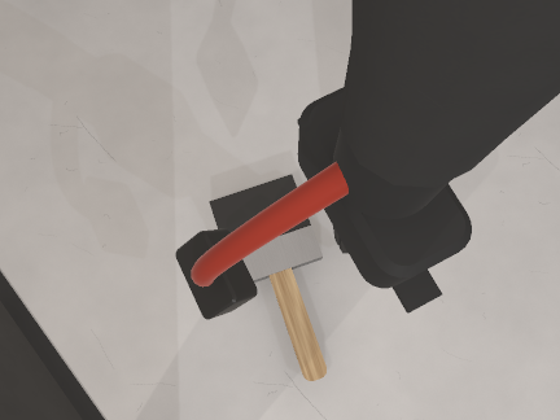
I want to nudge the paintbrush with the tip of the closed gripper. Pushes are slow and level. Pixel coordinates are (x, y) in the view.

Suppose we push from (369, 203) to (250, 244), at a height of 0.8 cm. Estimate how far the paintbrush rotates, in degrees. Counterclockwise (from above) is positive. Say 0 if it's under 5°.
29
